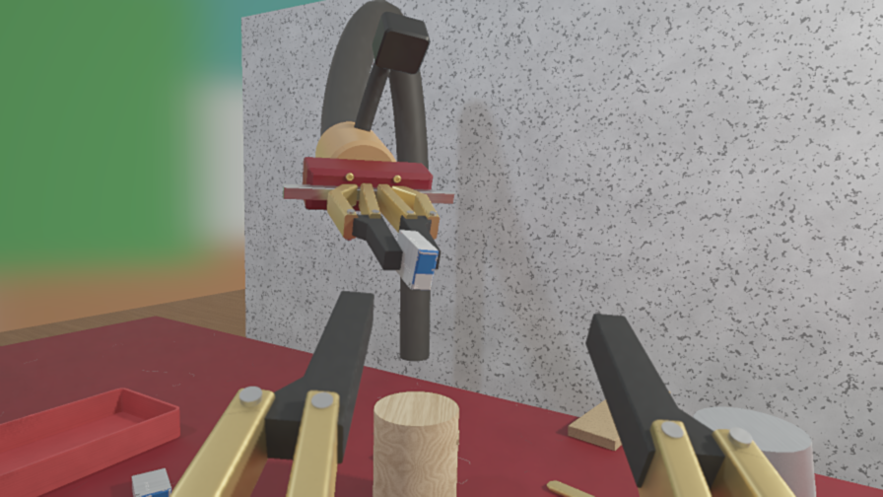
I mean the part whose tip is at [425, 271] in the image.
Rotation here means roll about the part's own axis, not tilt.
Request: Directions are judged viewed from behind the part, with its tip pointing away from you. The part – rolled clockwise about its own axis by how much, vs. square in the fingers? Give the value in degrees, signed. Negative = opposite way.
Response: -5
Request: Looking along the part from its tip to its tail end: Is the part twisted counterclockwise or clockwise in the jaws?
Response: Clockwise
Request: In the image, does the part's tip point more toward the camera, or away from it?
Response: Toward
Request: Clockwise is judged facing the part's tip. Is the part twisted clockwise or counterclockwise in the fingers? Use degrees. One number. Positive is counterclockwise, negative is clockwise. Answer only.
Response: -5
